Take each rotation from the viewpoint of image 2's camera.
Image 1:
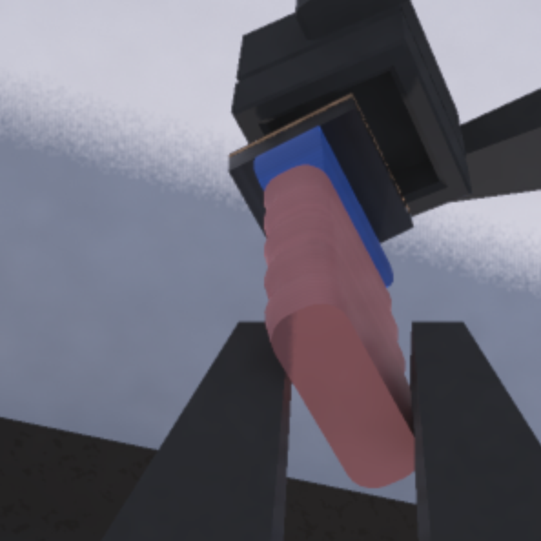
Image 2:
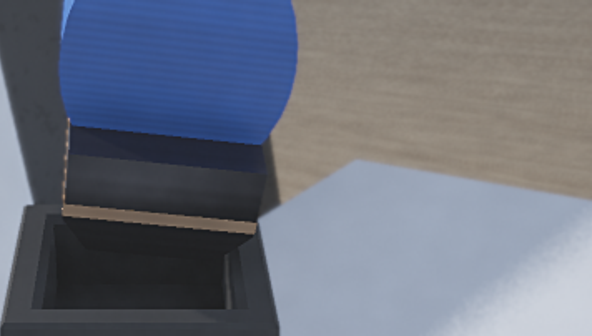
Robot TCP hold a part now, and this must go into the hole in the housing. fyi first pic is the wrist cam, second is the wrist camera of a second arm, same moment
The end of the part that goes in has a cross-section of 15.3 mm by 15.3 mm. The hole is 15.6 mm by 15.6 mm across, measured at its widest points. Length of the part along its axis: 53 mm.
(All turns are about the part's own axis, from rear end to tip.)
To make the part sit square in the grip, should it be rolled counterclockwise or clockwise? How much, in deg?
Clockwise, 25.8°

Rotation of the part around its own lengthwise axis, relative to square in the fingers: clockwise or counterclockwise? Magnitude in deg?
Counterclockwise, 25.8°
